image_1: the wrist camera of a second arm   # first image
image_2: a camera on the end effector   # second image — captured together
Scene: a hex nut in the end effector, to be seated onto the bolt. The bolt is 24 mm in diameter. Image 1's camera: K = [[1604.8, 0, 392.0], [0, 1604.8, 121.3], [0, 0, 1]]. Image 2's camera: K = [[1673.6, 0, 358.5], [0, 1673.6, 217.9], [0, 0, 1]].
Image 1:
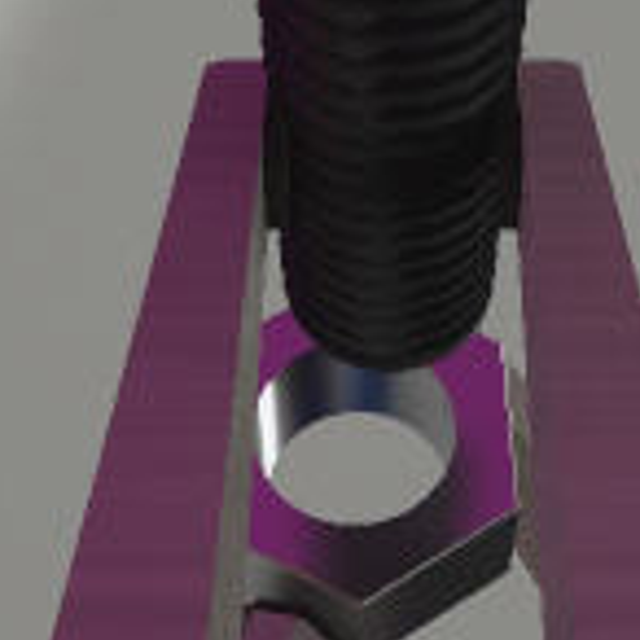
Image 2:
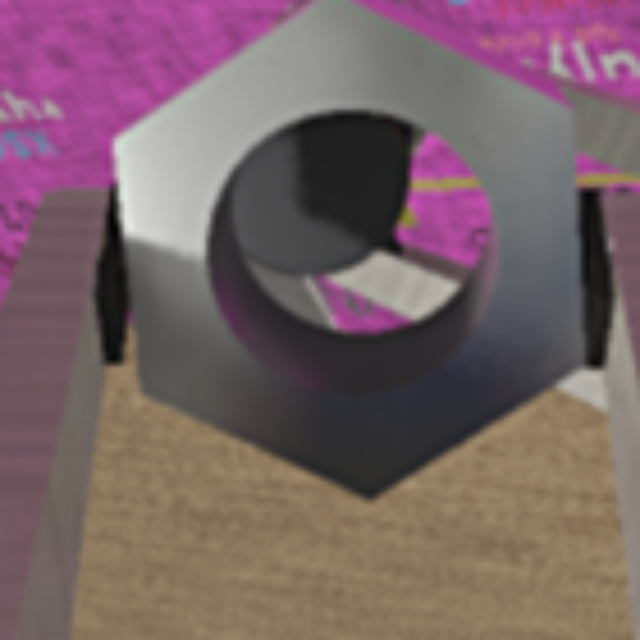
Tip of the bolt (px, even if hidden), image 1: (388, 283)
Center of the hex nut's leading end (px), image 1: (354, 428)
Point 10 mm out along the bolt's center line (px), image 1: (388, 327)
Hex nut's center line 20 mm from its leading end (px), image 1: (357, 495)
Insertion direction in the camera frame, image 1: [0.01, -0.60, -0.80]
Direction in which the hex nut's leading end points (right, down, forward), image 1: [0.00, -0.60, -0.80]
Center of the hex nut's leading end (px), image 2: (360, 208)
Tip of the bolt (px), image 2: (307, 178)
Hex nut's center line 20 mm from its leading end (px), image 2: (351, 253)
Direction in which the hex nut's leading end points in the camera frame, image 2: [0.04, -0.20, 0.98]
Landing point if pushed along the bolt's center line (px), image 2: (367, 166)
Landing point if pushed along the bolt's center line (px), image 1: (352, 327)
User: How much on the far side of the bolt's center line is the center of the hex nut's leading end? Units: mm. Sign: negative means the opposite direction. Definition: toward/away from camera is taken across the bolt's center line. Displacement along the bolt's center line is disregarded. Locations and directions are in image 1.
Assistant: -6
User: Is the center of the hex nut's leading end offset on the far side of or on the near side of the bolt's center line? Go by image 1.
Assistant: Near side
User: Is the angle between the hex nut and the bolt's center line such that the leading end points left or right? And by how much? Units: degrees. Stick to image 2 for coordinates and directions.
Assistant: 0 degrees
